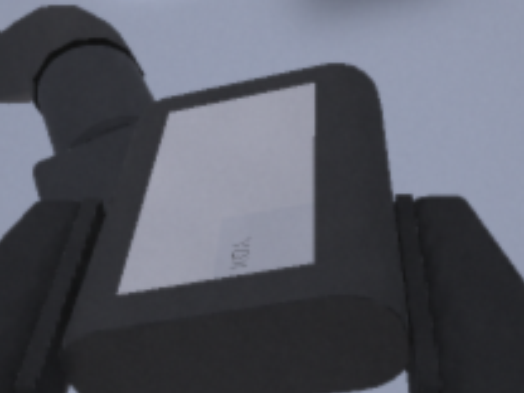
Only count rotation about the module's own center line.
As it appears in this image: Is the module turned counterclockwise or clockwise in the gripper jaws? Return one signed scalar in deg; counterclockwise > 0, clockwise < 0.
13

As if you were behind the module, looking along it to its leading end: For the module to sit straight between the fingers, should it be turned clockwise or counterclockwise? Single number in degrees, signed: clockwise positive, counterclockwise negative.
13

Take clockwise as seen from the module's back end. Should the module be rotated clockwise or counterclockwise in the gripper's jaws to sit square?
clockwise
